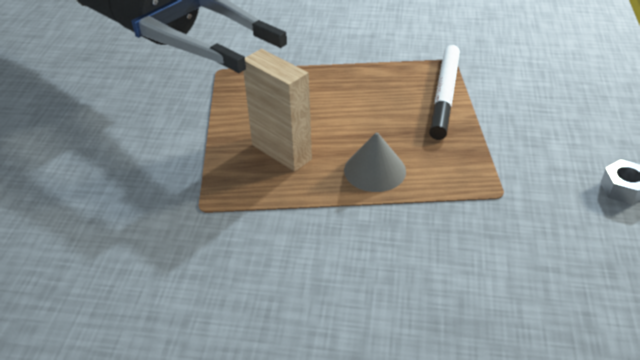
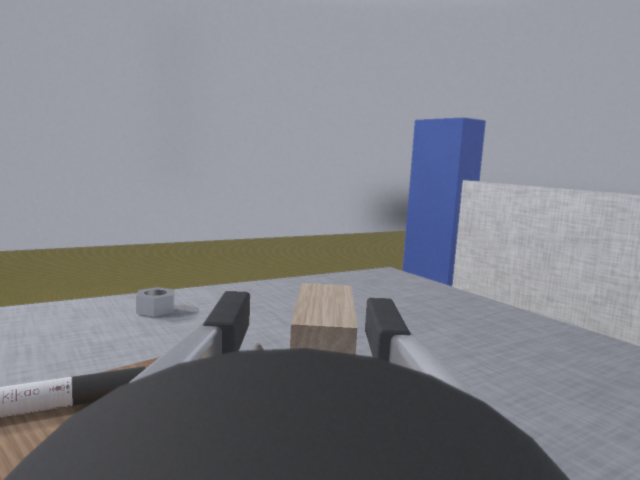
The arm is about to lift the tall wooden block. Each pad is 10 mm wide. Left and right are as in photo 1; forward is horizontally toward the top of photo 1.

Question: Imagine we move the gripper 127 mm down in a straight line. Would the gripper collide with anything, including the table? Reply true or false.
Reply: true
